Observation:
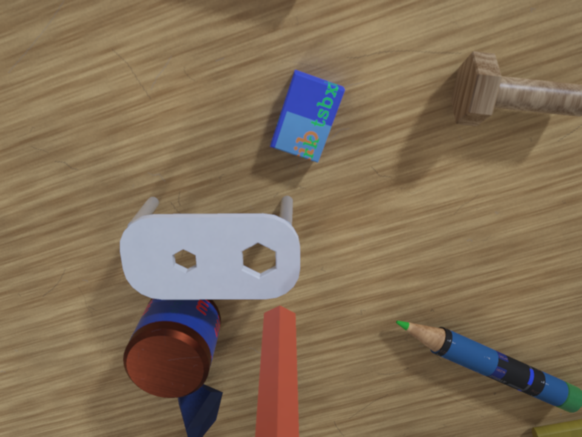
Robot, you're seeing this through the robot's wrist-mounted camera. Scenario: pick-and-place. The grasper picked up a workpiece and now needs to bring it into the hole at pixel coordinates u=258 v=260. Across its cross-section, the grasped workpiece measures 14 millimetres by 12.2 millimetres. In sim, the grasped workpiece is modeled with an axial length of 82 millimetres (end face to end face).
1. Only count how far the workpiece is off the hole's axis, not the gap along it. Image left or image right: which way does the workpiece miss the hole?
Image right

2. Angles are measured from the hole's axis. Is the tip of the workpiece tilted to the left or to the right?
The tip is tilted to the left.

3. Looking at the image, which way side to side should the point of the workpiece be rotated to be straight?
Right

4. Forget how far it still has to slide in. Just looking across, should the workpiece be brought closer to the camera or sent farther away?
closer

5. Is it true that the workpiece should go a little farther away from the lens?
No

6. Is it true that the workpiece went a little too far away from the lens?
Yes
